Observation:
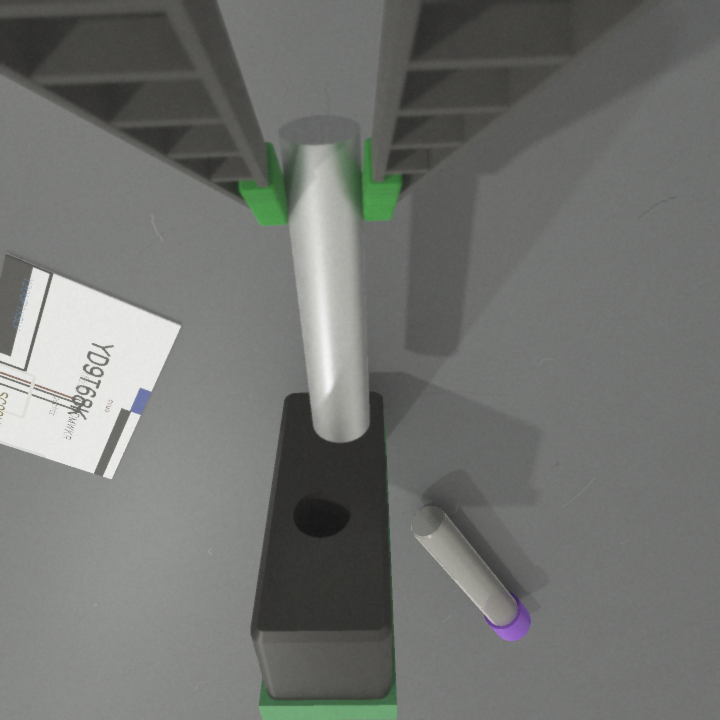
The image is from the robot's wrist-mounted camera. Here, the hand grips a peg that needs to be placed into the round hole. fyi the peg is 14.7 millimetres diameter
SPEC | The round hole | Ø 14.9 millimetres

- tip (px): [341, 421]
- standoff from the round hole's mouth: 18.7 mm
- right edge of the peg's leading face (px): [369, 418]
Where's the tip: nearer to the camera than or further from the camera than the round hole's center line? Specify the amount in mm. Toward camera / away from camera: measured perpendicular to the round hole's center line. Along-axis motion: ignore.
14.1 mm further
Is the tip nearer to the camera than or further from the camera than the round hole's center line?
further
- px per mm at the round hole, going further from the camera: 3.1
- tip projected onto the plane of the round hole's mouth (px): [344, 469]
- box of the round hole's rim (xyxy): [293, 490, 350, 537]
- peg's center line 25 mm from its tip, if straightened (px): [336, 344]
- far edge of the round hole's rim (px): [320, 490]
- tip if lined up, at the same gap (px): [316, 464]
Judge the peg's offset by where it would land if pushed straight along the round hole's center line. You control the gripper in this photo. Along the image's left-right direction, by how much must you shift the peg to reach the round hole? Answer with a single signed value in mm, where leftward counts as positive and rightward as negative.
+6.9 mm
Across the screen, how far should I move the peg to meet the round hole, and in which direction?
6.9 mm to the left
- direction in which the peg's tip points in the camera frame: [0.03, 0.76, 0.65]
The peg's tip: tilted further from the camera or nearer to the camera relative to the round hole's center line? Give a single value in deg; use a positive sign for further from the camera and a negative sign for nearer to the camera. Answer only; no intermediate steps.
+2
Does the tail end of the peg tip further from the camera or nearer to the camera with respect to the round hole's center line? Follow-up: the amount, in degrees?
2° nearer
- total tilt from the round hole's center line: 2°
